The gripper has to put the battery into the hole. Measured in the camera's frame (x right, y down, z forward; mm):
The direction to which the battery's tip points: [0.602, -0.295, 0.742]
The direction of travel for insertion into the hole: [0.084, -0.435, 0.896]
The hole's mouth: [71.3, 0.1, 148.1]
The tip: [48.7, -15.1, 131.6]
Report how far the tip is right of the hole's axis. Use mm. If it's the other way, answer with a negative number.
-22

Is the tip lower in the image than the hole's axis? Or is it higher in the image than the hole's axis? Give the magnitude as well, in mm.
higher, 21 mm

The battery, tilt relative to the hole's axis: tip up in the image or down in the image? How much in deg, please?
down, 3.3°

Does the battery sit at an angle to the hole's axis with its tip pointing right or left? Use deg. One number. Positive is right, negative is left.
32.2
